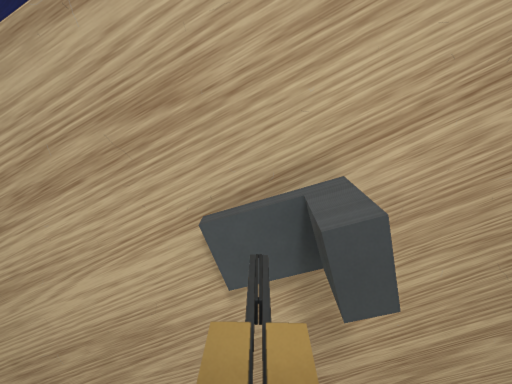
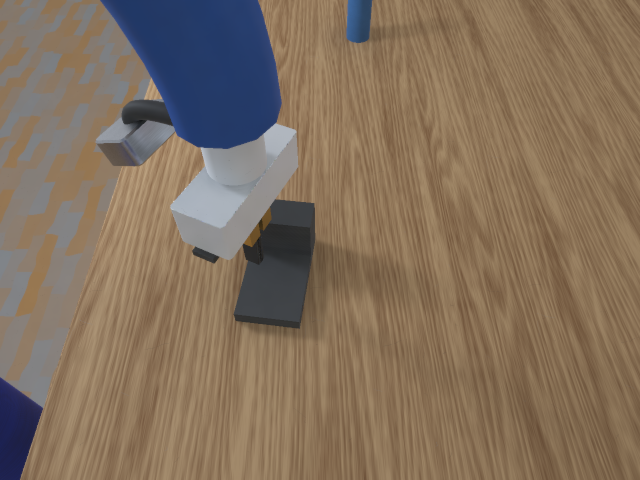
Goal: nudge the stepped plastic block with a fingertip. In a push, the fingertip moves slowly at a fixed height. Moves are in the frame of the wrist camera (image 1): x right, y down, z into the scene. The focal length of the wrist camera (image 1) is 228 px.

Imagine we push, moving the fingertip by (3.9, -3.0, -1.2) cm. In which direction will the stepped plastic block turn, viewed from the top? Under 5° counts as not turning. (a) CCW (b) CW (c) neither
b

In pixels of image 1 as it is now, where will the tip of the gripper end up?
(341, 210)

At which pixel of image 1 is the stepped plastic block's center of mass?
(311, 242)

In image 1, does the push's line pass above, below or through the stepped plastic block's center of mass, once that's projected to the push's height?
Above it

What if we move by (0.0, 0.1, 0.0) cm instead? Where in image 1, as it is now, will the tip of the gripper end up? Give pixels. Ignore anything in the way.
(258, 267)

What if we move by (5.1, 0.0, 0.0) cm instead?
(355, 264)

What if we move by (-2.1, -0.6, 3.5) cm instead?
(227, 240)

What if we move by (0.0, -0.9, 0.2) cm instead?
(258, 246)

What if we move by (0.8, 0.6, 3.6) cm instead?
(269, 257)

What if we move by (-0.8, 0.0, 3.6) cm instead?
(246, 248)
